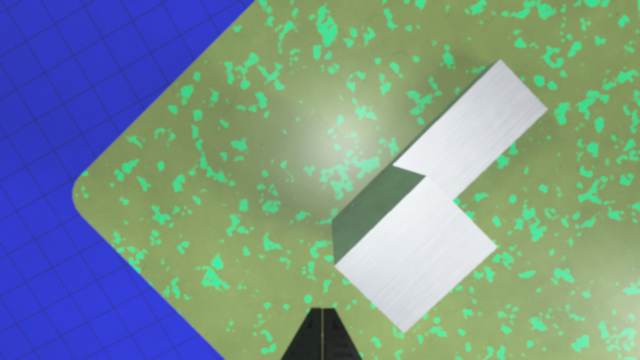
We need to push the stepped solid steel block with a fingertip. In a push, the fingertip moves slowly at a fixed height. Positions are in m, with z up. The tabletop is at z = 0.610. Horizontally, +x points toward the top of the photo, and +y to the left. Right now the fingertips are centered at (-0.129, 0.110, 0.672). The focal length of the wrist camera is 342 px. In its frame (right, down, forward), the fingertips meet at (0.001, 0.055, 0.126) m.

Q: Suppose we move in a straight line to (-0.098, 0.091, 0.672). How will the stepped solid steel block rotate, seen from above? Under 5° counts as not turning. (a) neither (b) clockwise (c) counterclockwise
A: b

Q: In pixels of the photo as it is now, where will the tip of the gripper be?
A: (375, 247)

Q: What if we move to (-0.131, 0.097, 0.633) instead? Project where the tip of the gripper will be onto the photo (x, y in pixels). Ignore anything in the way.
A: (350, 289)

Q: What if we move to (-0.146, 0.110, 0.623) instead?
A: (323, 309)

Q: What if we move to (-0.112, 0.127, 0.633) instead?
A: (287, 250)

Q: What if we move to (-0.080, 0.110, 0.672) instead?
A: (322, 198)
